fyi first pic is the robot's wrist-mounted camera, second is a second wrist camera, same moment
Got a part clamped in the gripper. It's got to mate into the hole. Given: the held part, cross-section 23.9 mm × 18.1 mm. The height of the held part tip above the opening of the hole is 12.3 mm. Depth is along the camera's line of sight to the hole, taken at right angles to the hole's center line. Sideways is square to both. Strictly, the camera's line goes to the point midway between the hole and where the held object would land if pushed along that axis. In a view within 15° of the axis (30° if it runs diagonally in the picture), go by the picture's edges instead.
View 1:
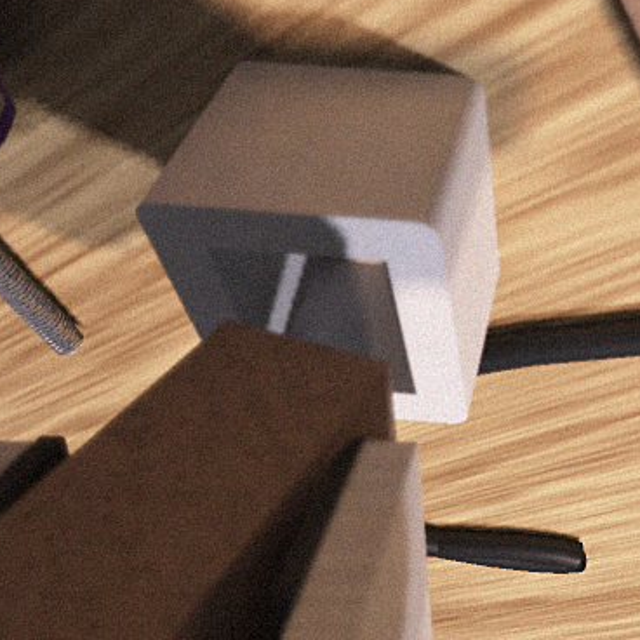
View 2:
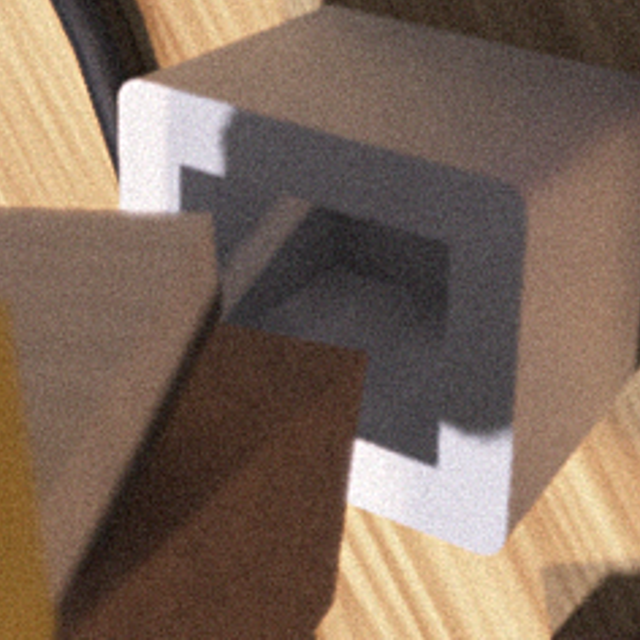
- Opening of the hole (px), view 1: [321, 327]
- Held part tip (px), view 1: [322, 425]
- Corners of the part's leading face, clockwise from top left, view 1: [235, 321], [388, 362], [402, 519], [268, 477]
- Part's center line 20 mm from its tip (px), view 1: [188, 588]
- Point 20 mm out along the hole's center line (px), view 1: [256, 488]
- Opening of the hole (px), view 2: [306, 313]
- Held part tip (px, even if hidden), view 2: [193, 441]
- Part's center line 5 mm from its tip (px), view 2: [156, 471]
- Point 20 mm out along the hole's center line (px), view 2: [112, 455]
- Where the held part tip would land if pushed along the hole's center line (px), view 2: [301, 357]
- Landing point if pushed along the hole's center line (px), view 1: [356, 332]

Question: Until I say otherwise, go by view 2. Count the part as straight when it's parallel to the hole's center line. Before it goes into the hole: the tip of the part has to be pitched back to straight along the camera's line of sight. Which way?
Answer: Toward the lens

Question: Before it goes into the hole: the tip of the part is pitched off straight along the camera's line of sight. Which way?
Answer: Away from the lens

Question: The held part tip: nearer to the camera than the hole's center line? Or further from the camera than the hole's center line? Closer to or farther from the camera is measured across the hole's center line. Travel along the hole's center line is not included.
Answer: Further

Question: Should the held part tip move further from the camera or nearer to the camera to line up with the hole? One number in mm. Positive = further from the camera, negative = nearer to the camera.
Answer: -3.2

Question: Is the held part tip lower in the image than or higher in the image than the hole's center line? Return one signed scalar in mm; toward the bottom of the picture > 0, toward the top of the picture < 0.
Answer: 2.5

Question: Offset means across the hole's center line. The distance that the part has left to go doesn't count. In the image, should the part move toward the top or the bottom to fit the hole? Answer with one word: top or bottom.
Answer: top

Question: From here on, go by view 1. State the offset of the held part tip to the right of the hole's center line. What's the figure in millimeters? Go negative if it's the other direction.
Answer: 3.9

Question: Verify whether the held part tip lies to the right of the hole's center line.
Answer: Yes
